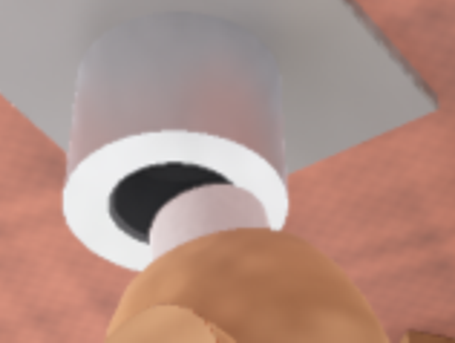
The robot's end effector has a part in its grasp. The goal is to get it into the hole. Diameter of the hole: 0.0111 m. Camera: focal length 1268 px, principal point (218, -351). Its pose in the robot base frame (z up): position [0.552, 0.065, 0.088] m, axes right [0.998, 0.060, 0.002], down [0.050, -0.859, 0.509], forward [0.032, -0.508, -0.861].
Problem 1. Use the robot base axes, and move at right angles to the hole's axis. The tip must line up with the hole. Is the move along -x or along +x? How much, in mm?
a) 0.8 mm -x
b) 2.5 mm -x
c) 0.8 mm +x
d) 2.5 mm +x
b

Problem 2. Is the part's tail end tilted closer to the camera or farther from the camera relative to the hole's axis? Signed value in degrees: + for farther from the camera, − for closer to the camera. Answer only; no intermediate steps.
-1

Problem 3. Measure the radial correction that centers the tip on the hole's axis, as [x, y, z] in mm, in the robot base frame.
[-2.5, -7.0, 0.0]

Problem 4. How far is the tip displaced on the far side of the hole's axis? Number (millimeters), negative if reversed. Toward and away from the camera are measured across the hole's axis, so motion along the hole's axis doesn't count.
-6.9

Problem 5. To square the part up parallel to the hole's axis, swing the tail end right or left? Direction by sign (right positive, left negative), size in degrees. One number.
-11

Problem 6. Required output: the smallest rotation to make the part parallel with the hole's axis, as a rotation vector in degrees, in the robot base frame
[1, -11, 0]

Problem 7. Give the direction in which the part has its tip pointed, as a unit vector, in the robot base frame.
[-0.20, -0.02, -0.98]

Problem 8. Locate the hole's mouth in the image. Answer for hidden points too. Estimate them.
(175, 206)

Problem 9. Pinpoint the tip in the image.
(207, 222)

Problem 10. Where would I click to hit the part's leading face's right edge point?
(262, 213)

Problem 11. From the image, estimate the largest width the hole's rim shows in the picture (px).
125

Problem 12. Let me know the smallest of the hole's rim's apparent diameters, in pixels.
79

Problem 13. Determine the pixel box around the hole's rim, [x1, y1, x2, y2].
[113, 165, 237, 245]

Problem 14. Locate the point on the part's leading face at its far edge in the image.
(206, 258)

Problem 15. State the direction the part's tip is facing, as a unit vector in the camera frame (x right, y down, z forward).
[-0.20, -0.49, 0.85]

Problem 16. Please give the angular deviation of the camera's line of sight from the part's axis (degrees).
55

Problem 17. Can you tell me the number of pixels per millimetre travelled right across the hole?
11.3

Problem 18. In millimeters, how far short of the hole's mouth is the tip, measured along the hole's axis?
6.4 mm

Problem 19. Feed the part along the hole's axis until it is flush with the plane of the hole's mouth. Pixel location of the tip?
(208, 155)
